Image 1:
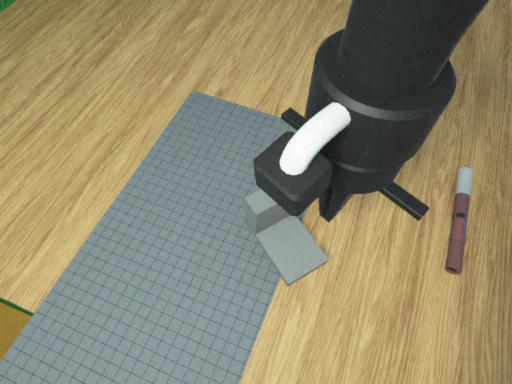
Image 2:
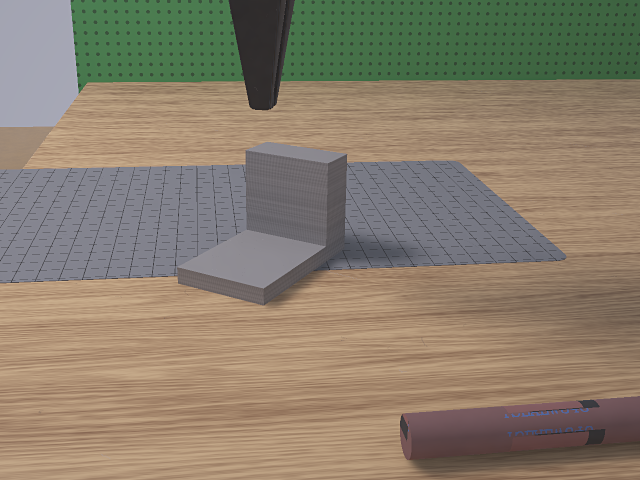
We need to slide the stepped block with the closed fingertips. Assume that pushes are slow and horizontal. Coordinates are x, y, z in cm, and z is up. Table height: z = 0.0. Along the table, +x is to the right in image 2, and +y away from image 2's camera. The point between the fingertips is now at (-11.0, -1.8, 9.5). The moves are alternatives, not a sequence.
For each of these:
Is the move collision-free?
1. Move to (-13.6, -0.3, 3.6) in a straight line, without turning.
Yes.
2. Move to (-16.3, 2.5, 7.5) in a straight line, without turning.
Yes.
